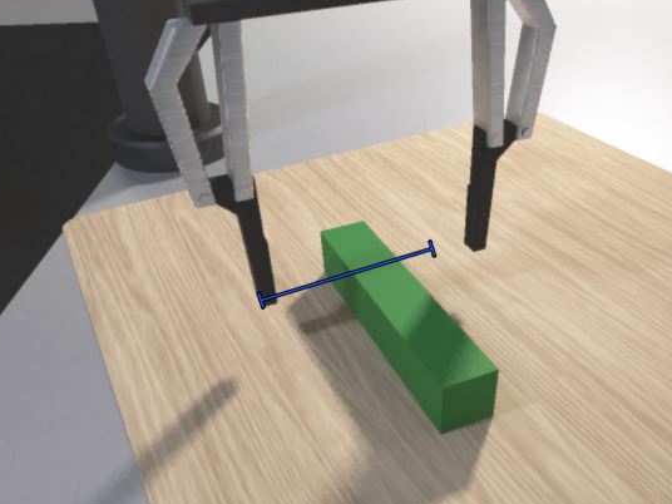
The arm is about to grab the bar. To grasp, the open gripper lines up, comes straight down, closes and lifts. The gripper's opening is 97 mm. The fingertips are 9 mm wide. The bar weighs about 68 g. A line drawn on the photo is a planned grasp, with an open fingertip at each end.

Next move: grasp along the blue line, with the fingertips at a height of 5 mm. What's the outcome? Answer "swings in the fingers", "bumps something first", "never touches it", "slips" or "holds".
holds
